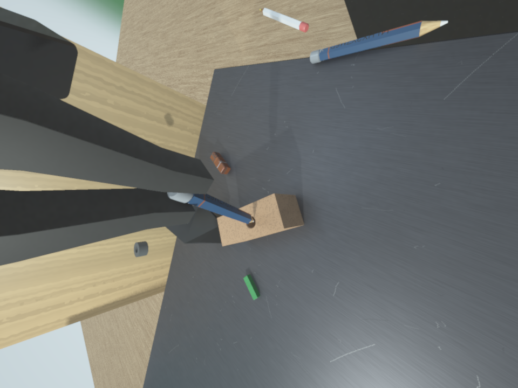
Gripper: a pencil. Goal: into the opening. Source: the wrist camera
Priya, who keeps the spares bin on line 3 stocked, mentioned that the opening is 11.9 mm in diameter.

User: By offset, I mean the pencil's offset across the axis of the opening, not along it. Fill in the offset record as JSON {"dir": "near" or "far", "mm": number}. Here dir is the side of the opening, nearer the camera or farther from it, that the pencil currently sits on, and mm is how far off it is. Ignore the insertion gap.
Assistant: {"dir": "near", "mm": 5.1}
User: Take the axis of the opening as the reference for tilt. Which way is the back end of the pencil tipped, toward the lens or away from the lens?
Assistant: Toward the lens
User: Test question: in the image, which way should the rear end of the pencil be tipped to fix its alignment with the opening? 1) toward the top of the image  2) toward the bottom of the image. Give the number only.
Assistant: 2
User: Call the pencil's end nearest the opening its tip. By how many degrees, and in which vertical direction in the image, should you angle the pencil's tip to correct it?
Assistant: 11.7° up
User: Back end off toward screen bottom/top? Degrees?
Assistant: Toward screen top, 11.7°
